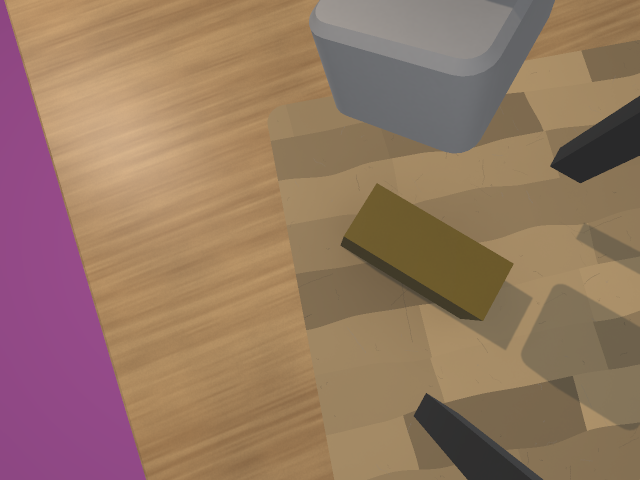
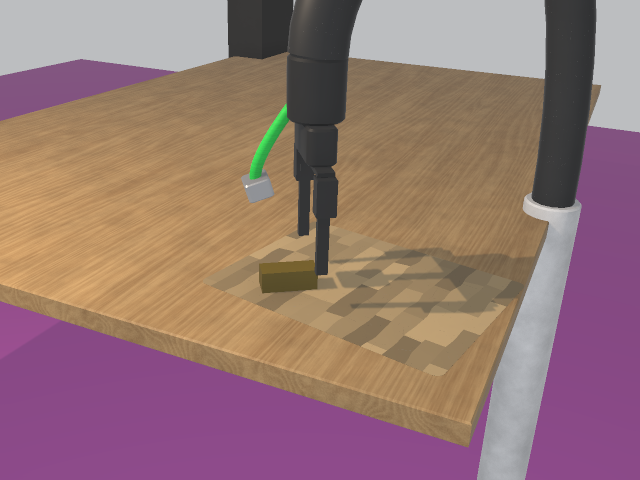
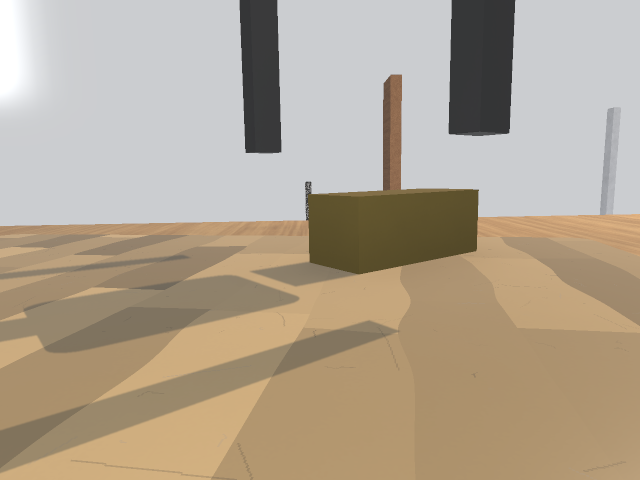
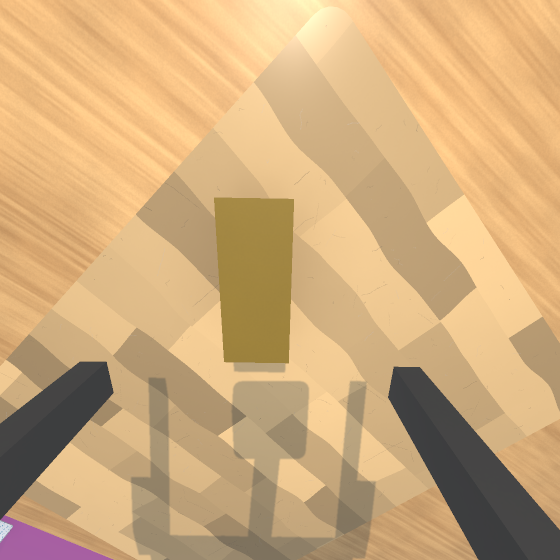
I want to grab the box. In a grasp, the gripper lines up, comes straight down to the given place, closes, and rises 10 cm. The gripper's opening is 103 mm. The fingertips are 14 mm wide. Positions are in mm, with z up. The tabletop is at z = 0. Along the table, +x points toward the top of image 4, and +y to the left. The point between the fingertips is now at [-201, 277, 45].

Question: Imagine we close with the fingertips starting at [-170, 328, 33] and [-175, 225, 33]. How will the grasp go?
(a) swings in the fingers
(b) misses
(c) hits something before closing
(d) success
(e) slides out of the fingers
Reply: b
